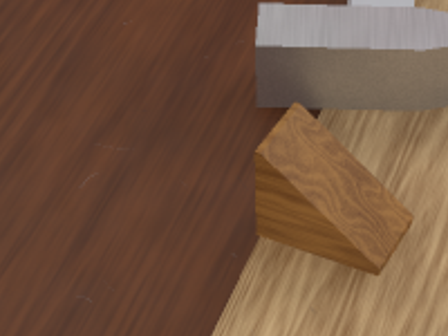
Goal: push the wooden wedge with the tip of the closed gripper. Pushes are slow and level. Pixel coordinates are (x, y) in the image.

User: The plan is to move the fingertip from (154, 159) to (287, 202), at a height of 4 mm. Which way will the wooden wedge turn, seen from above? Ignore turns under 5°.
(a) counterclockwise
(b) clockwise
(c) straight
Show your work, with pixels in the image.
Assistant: In the image, it goes mostly right.
The center of mass is at (319, 195). Projected to the push's height, it's at (318, 213).
The push's line passes through the center of mass.
Pushing right, through the center of mass, slides it with almost no turn.
Answer: c
